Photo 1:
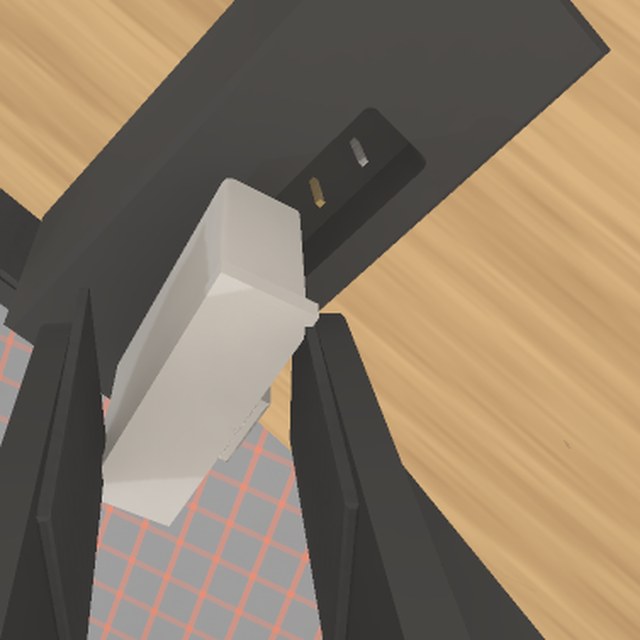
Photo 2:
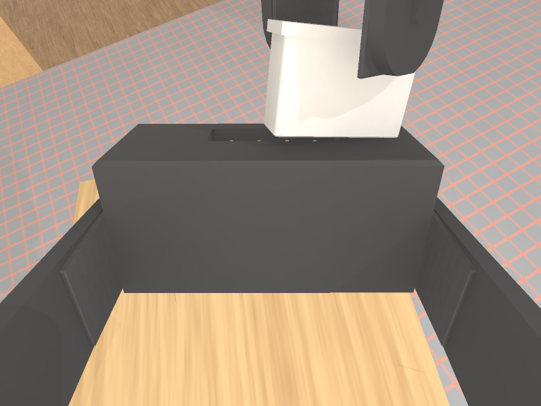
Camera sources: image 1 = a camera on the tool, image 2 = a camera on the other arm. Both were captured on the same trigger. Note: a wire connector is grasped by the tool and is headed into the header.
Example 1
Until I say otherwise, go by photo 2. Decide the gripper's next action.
Swing the wire connector's rear end 6° to the left, pivoting on its leading end. Twist it 16° clockwise, as seen from its rear end. Shift the wire connector 12.1 mm to the left and 1.7 mm further from the camera. Then guide it straight in.
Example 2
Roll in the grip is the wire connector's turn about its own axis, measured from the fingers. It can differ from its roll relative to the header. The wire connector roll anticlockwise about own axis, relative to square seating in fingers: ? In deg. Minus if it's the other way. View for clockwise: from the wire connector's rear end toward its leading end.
-28
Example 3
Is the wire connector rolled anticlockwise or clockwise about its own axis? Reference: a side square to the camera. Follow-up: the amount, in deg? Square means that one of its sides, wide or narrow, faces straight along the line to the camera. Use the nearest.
27° anticlockwise
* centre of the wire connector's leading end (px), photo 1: [202, 295]
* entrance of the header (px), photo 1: [300, 228]
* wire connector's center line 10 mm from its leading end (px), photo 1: [197, 351]
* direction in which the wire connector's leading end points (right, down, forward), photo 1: [0.03, -0.60, 0.80]
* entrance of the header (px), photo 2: [273, 134]
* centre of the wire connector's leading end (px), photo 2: [331, 131]
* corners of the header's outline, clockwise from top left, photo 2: [212, 128], [333, 128], [340, 140], [206, 141]
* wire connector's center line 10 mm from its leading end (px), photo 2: [340, 80]
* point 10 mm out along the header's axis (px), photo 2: [273, 86]
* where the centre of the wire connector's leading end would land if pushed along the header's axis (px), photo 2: [330, 138]
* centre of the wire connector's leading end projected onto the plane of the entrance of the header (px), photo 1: [202, 288]
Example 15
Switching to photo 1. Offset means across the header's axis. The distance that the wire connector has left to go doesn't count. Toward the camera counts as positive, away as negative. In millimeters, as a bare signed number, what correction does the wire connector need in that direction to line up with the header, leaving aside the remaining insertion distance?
5.6
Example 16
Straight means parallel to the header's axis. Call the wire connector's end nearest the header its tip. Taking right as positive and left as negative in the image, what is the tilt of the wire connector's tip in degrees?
4°
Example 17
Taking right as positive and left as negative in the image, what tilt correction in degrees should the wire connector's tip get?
-4°
